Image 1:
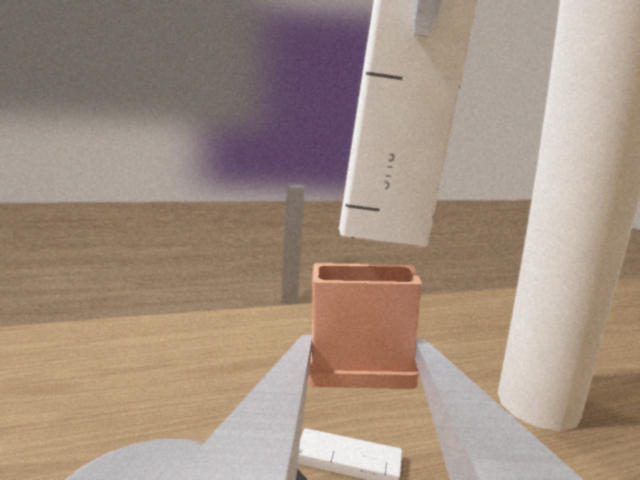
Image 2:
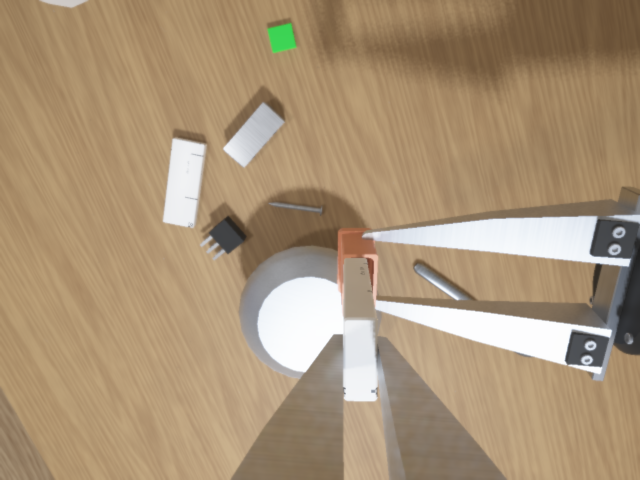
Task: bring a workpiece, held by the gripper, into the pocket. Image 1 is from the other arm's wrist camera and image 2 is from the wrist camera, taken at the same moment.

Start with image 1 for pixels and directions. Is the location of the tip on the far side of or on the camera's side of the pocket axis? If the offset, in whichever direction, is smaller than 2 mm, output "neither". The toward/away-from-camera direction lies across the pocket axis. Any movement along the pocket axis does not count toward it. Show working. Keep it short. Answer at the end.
Image 1: tip at (382, 238), pocket at (365, 273)
Image 2: tip at (355, 286), pocket at (359, 286)
Let g be the gap along the axis, d the offset away from image 1's camera, and s the offset to the right in image 1
s ≈ 4.7 mm
In image 1 it looks 11.1 mm out along the axis: 0.93 g + 0.36 d - 0.01 s = 11.1
In image 2 it looks -1.7 mm across the axis (right is positive): -0.96 d + 0.27 s = -1.7
Solving: g = 10.8 mm, d = 3.1 mm
=> Far side
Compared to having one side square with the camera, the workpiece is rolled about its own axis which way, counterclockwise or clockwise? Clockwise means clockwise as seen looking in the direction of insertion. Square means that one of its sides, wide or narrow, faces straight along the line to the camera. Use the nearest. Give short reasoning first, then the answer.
Across its tip, its midline runs from (341, 233) to (422, 243)
Square to the camera, that would run from (342, 231) to (423, 245)
So it's rolled about 11° counterclockwise
=> Counterclockwise
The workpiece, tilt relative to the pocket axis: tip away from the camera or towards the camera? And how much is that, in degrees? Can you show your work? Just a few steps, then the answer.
If it were straight, the workpiece would be seen about 73° from end-on
It's seen about 76° from end-on
Its back end leans 76 - 73 = 3° away from the camera, so its tip points towards the camera
=> 3 deg towards
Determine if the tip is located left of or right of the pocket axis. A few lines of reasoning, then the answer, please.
Tip at (382, 238), pocket at (365, 273)
Gap along the axis ≈ 10.8 mm
Pushed straight in, it lands at (380, 270)
Its miss has a component of 14.9 px right
Scale that way ≈ 3.17 px/mm
Offset = 14.9 / 3.17 = 4.7 mm
=> Right
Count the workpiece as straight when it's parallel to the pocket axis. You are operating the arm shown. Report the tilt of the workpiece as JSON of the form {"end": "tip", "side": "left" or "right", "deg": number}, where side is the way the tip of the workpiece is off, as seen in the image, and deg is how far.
{"end": "tip", "side": "left", "deg": 7}
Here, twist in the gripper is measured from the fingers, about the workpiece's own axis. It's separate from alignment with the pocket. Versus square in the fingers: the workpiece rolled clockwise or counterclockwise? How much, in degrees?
4 deg counterclockwise
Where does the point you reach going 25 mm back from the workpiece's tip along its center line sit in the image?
(396, 158)
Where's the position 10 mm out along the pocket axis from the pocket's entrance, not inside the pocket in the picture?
(366, 243)
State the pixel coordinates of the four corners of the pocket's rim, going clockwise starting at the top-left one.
(318, 265), (408, 266), (415, 282), (317, 280)
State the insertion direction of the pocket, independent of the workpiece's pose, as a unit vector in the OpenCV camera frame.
[-0.01, 0.95, 0.30]
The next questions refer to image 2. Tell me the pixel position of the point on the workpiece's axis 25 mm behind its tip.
(356, 305)
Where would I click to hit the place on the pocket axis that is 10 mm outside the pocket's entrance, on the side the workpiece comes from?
(360, 296)
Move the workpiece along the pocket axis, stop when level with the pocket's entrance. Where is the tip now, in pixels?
(354, 277)
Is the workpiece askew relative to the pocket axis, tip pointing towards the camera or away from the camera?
Away
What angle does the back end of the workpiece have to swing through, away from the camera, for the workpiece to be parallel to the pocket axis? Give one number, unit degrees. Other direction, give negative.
7
